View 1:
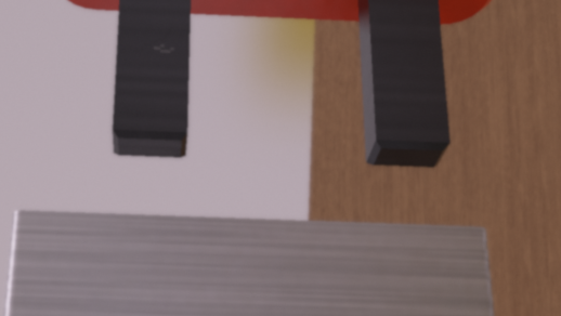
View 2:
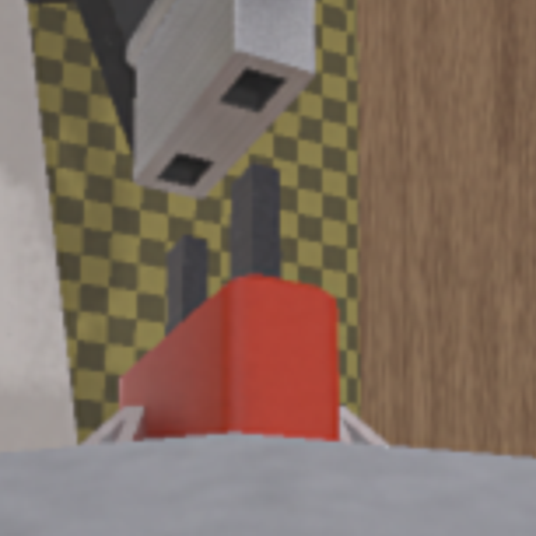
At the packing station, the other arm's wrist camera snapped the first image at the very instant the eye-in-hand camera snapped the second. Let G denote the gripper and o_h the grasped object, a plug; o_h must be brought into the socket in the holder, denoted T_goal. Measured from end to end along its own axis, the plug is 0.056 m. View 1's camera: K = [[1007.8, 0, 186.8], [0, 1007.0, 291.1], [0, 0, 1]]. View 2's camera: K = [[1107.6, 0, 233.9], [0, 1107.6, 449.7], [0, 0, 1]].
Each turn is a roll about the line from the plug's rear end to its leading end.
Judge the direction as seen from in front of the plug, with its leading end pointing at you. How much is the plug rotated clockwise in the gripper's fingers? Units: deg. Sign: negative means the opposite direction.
-25
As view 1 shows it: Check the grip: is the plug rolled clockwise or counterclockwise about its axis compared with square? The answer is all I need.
Counterclockwise
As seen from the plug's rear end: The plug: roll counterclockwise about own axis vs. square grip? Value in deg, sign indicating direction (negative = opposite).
-25
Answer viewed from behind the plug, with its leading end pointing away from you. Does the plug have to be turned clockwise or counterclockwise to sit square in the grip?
Counterclockwise
